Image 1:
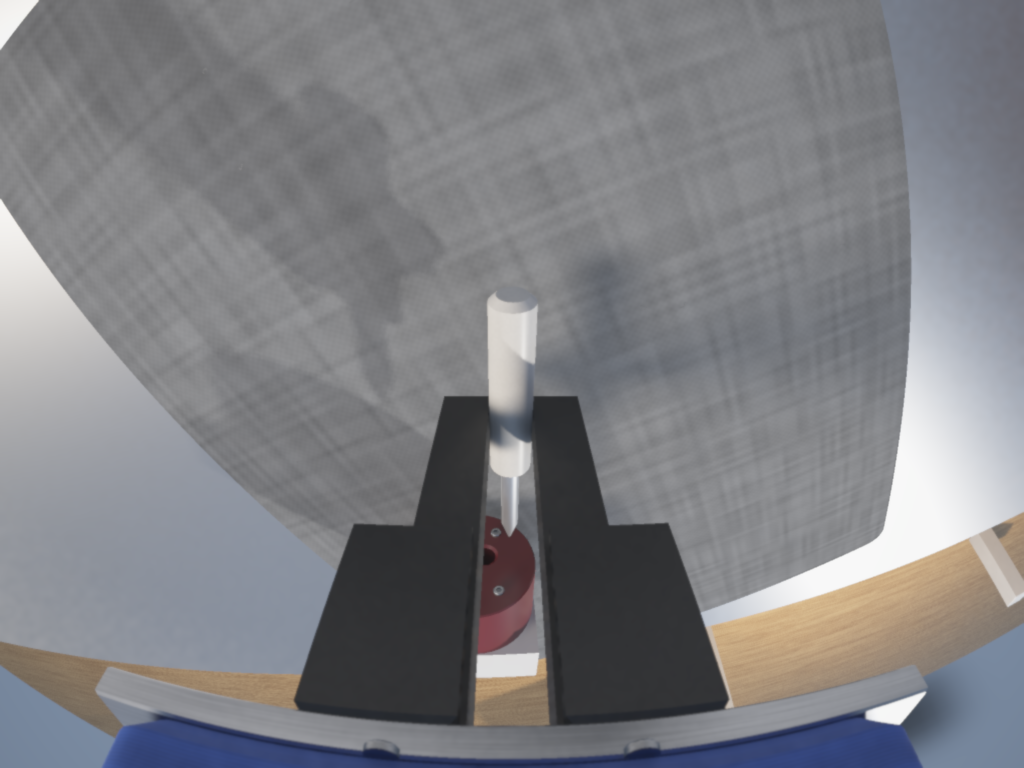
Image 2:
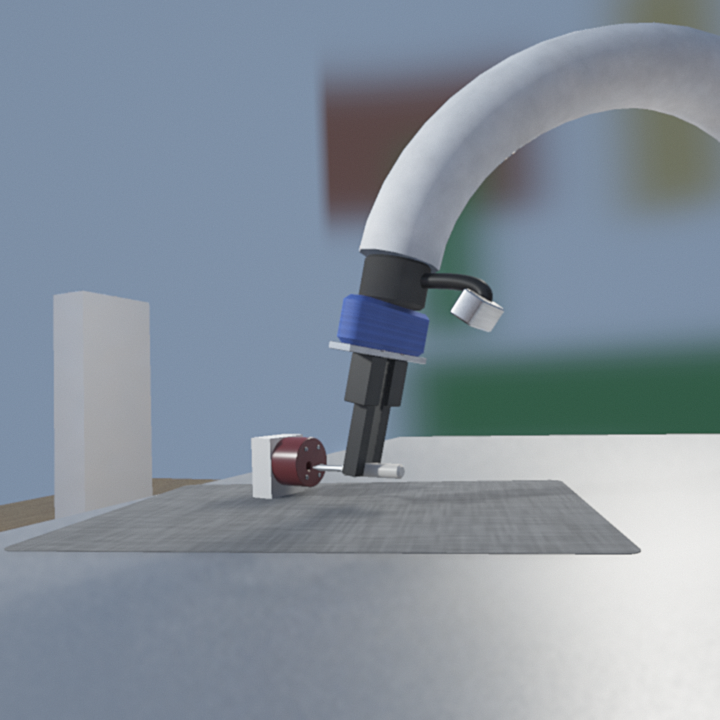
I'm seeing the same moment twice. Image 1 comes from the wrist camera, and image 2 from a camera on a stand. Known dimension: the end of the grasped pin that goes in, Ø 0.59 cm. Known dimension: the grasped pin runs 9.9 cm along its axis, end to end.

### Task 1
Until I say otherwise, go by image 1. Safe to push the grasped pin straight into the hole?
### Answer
No. Shift the grasped pin 9.3 mm left. Then guide it straight in.
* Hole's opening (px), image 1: (485, 555)
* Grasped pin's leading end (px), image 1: (509, 535)
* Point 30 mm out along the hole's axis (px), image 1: (483, 506)
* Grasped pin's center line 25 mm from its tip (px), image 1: (509, 491)
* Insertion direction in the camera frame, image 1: [-0.01, 0.79, 0.61]
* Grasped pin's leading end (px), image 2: (313, 467)
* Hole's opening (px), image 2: (309, 466)
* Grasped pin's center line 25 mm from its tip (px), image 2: (333, 468)
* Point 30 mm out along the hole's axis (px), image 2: (333, 467)
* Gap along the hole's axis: 12.8 mm
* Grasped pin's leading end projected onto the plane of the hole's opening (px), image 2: (302, 466)
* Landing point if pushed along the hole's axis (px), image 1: (509, 554)
